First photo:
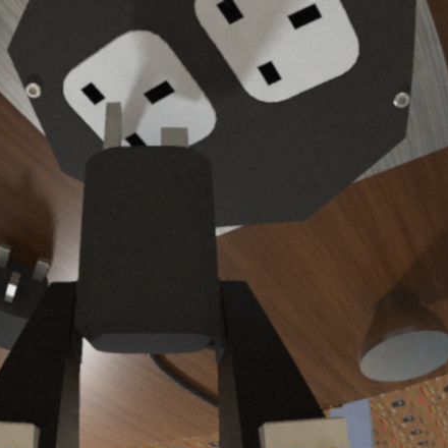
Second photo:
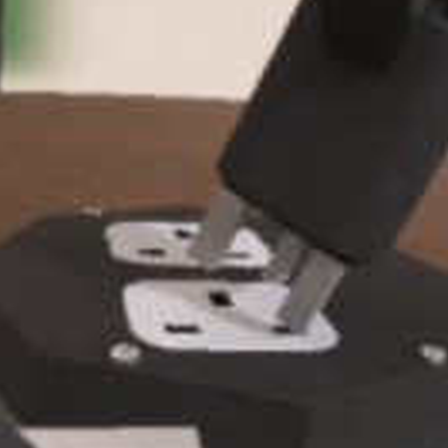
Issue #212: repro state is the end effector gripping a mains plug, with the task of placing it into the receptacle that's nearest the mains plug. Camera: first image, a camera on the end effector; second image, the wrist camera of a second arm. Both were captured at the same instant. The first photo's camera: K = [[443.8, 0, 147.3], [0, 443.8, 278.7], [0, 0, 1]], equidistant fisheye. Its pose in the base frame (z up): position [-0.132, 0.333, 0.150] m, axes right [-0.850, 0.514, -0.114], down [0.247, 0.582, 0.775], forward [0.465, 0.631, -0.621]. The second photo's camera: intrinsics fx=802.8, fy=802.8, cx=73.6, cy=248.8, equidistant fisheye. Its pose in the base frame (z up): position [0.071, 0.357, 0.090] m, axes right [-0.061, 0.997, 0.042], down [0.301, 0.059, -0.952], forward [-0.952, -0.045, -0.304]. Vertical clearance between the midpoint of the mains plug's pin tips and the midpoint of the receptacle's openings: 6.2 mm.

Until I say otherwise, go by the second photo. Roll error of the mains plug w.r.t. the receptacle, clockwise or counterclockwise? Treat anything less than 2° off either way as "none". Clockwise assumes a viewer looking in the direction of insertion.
Clockwise
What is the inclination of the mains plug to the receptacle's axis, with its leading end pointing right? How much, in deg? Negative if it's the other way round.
-22
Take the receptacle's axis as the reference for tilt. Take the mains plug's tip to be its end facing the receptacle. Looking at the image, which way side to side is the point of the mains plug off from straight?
Left
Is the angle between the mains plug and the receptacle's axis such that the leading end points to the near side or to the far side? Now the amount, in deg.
2° to the far side
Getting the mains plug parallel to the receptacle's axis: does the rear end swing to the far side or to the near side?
Far side
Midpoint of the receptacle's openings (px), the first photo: [139, 104]
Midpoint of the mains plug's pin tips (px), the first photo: [149, 130]
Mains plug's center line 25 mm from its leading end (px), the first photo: [148, 203]
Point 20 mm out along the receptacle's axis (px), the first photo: [129, 139]
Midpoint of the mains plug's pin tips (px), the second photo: [261, 284]
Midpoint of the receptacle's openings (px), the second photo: [227, 311]
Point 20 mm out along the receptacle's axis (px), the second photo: [237, 218]
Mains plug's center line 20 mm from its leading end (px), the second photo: [308, 202]
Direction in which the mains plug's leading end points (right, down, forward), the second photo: [-0.40, 0.83, 0.39]
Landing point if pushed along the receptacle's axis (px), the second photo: [257, 312]
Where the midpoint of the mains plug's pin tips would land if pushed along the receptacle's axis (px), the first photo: [151, 120]
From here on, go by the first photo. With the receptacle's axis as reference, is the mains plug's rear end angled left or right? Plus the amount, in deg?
10° right
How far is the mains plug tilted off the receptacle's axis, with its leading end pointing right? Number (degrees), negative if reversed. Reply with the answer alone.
-10
